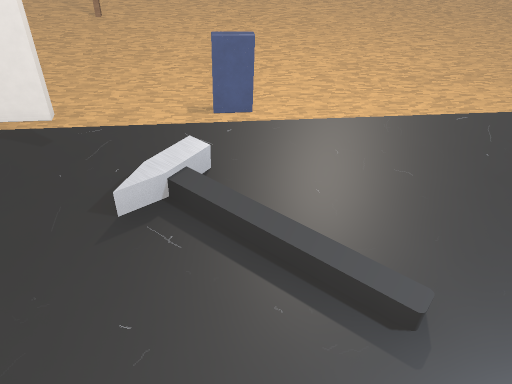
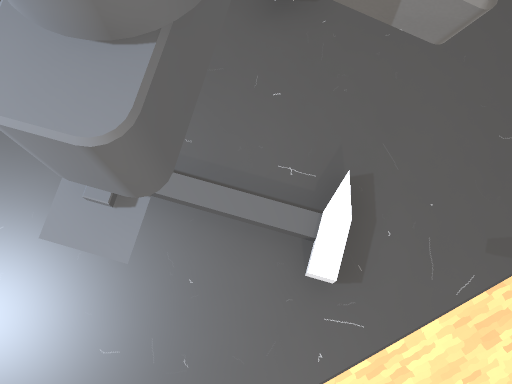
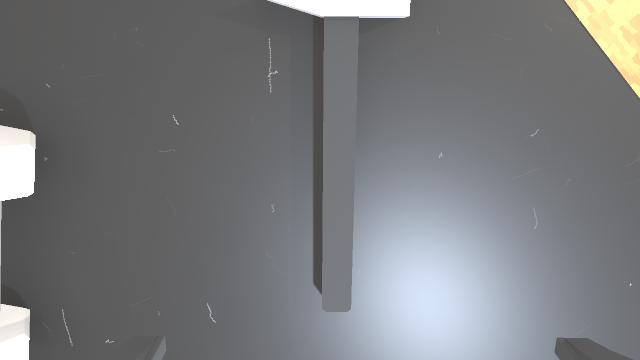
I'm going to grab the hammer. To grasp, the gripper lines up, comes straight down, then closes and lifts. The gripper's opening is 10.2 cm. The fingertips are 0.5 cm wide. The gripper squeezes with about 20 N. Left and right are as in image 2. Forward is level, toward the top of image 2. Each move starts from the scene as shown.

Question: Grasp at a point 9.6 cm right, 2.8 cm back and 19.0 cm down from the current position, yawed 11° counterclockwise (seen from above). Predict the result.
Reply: It's held firmly, and lifts cleanly.

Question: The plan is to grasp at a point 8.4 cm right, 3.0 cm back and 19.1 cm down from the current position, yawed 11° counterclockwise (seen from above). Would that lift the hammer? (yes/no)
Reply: yes

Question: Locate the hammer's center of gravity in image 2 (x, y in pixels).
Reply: [314, 229]

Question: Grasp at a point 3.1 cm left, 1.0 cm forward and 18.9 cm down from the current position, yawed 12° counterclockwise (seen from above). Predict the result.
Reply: It swings in the fingers, since they grip too far from its center of mass.

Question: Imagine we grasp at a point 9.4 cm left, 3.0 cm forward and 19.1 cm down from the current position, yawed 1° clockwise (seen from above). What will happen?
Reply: It swings in the fingers, since they grip too far from its center of mass.

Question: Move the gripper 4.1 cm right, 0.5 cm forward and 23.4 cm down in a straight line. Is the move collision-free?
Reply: No

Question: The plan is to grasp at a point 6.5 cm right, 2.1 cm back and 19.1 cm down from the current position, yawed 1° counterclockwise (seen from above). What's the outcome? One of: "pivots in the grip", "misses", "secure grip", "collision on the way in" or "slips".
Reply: secure grip

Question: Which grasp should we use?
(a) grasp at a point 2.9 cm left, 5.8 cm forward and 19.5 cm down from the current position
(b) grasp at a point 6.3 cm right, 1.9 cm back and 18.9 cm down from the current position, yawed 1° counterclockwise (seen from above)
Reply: (b)
